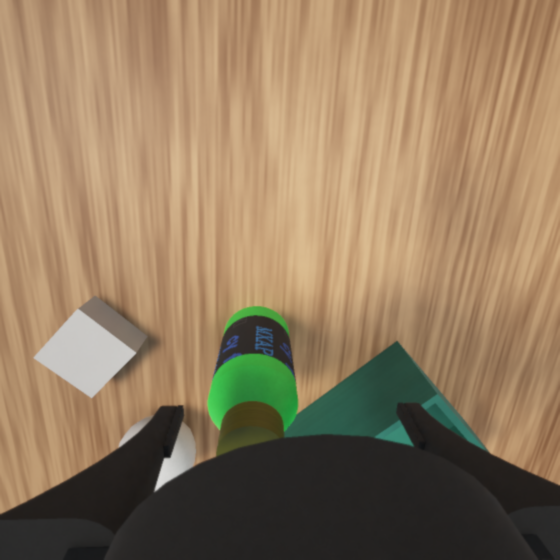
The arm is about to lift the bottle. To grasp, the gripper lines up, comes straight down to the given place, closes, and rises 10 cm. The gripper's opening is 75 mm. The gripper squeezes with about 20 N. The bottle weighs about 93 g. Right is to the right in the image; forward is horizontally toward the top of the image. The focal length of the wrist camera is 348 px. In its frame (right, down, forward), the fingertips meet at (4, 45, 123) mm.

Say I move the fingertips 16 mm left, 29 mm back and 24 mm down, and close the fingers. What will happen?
It's held firmly, and lifts cleanly.

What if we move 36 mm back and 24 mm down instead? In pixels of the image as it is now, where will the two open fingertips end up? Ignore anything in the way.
(202, 440) and (369, 437)

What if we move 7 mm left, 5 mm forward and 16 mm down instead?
(175, 372) and (366, 370)
